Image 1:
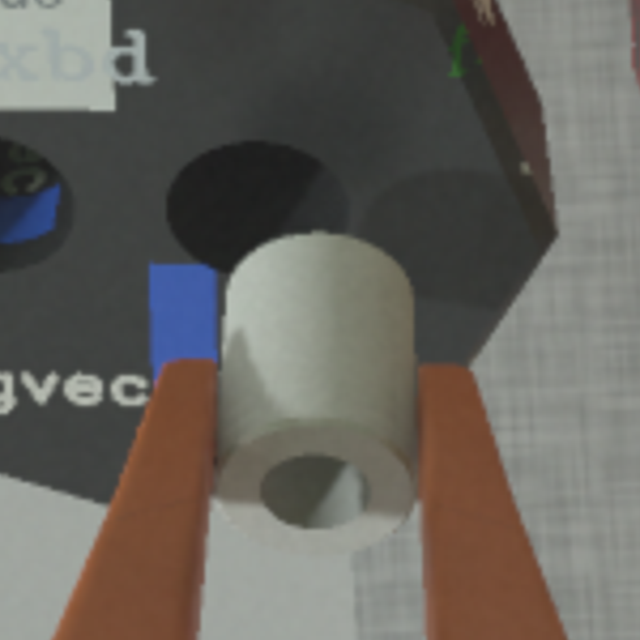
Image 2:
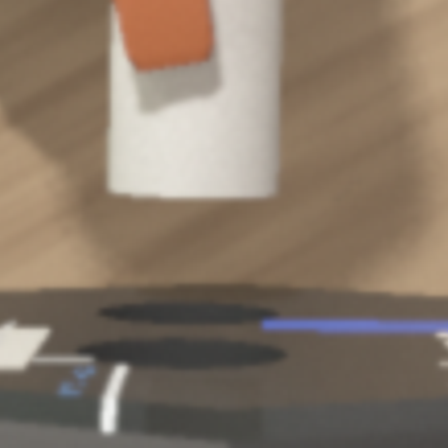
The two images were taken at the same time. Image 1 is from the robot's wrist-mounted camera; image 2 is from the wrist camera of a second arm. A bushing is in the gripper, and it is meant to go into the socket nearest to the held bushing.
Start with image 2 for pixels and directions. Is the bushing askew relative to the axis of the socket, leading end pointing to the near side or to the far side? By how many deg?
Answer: 0°
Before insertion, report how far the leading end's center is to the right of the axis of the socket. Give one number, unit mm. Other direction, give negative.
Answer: 0.3
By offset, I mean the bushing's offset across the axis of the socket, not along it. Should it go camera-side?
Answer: Yes.
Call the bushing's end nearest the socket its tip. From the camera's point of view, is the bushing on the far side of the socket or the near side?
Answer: The far side
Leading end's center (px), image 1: (319, 302)
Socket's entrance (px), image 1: (257, 211)
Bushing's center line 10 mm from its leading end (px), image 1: (317, 400)
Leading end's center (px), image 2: (193, 191)
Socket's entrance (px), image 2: (188, 313)
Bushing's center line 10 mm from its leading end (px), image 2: (195, 78)
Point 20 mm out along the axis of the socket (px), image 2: (191, 78)
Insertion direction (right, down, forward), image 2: [-0.01, 1.00, -0.06]
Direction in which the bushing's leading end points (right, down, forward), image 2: [-0.02, 1.00, -0.06]
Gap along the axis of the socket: 10.0 mm
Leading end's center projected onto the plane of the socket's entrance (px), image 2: (191, 305)
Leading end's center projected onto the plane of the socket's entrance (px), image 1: (321, 214)
